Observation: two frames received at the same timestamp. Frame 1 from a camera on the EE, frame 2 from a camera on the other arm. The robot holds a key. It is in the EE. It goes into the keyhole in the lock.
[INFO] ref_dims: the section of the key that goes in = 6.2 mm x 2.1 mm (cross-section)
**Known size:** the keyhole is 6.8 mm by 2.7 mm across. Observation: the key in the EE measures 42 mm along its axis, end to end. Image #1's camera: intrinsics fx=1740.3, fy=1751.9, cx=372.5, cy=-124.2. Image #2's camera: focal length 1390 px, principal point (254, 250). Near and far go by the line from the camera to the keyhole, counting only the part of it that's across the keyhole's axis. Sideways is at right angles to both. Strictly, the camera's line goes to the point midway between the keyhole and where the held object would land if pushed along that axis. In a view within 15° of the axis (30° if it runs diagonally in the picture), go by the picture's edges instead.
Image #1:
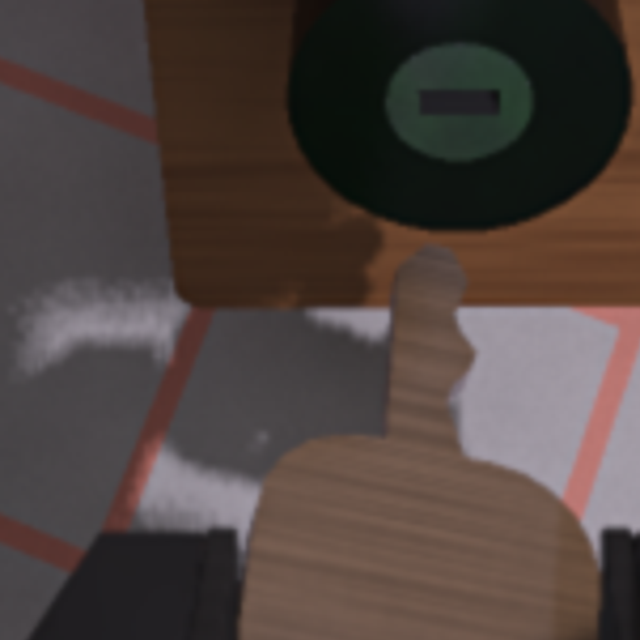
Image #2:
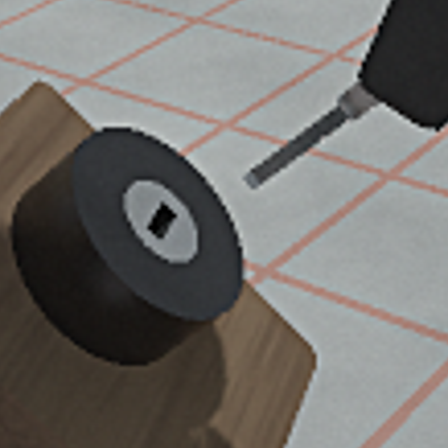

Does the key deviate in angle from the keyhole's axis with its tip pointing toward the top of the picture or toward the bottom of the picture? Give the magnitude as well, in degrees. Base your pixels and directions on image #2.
up, 1°

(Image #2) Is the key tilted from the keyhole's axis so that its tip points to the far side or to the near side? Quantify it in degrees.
far side, 3°

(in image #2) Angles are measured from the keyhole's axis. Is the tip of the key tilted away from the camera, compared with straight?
Yes

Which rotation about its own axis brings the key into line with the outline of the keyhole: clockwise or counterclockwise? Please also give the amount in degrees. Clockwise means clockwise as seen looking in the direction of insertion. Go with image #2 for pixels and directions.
counterclockwise, 14°

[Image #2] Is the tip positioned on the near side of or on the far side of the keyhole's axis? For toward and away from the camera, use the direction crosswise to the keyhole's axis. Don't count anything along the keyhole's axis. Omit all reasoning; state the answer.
near side
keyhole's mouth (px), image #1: (459, 102)
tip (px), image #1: (436, 255)
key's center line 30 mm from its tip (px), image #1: (421, 600)
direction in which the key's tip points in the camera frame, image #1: [0.06, -0.52, 0.85]
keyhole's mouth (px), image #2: (162, 221)
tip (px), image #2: (250, 181)
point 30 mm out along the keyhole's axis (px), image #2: (325, 92)
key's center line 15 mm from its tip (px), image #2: (336, 118)
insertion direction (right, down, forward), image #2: [-0.68, 0.49, 0.55]
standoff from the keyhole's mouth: 15 mm
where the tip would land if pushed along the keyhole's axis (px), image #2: (170, 243)
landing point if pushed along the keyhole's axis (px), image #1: (433, 126)
